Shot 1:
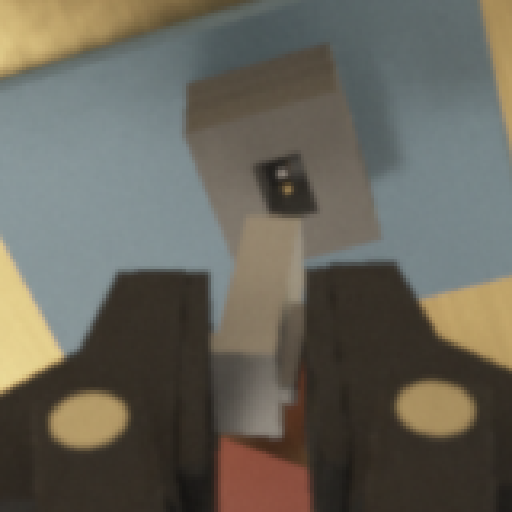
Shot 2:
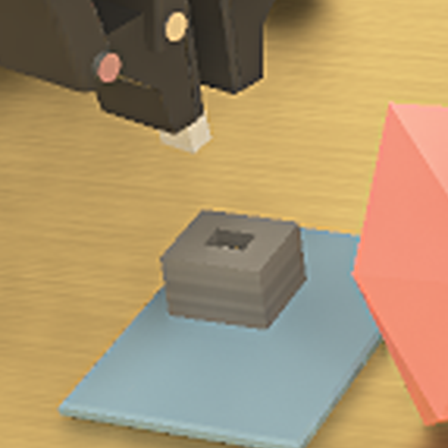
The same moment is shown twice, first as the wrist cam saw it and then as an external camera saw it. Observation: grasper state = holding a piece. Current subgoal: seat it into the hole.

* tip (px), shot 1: (276, 247)
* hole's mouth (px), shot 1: (285, 189)
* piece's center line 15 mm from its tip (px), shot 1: (250, 368)
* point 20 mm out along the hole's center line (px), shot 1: (295, 310)
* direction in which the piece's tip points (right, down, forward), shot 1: [0.15, -0.62, 0.77]
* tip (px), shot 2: (186, 141)
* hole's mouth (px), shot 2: (230, 239)
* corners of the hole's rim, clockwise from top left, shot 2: (216, 229), (256, 234), (243, 250), (203, 244)
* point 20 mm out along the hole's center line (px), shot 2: (214, 134)
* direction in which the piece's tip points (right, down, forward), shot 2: [0.15, 0.82, 0.55]
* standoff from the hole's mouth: 17.9 mm
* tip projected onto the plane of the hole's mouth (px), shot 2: (200, 235)
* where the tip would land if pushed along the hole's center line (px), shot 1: (270, 144)
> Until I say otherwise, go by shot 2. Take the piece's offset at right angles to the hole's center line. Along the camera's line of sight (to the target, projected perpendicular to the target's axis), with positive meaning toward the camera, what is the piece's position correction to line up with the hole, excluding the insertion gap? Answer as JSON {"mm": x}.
{"mm": 2.8}
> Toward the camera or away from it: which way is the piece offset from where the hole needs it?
Away
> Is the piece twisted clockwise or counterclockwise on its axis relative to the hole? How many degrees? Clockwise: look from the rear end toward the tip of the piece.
clockwise, 14°
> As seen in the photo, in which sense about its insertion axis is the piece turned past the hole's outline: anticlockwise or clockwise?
clockwise
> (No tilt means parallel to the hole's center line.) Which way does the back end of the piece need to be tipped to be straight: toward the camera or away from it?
The back end needs to be tipped away from the camera.
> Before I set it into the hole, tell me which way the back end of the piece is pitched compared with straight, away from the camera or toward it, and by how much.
Toward the camera by 9°
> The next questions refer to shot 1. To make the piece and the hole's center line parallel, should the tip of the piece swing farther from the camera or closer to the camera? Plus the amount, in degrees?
farther, 3°
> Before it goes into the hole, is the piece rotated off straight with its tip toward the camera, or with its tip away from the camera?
It's rotated with its tip toward the camera.
